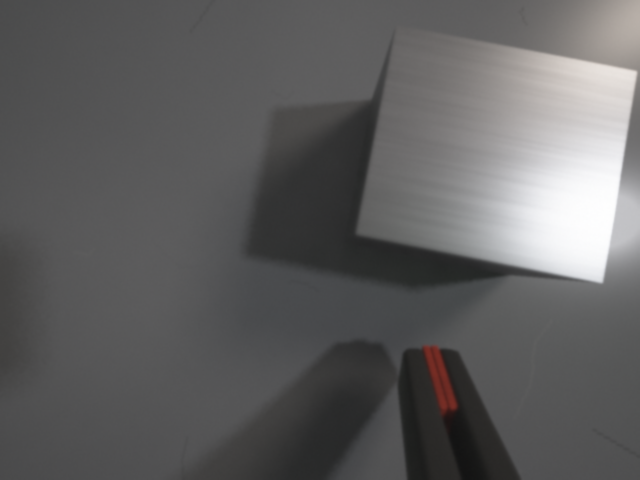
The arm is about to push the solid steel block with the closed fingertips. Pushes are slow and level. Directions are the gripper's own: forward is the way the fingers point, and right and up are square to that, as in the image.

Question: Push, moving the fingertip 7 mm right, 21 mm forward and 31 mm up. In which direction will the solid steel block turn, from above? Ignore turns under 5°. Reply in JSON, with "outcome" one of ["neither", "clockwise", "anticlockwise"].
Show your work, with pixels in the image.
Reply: The push goes from (425, 364) to (456, 190).
In the image, it goes mostly up.
The center of mass is at (463, 172). Projected to the push's height, it's at (458, 175).
The push's line passes through the center of mass.
Pushing up, through the center of mass, slides it with almost no turn.
Answer: {"outcome": "neither"}

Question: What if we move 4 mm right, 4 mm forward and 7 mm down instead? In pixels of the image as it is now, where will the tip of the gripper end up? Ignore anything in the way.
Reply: (433, 373)
